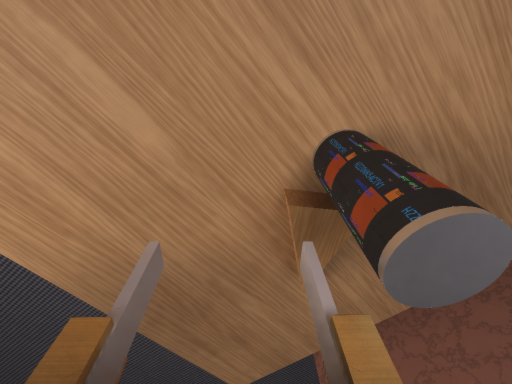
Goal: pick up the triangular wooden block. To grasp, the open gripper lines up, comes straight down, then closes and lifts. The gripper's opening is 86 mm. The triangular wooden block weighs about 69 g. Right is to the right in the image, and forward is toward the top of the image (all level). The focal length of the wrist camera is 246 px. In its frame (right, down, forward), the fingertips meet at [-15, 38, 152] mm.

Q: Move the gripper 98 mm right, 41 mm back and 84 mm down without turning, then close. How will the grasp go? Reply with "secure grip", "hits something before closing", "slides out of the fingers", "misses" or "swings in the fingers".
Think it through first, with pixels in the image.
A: Open fingertips: [293, 226] and [378, 226]
Their height above the table: 7 mm
Way in: a finger hits the triangular wooden block at [298, 232].
Answer: hits something before closing
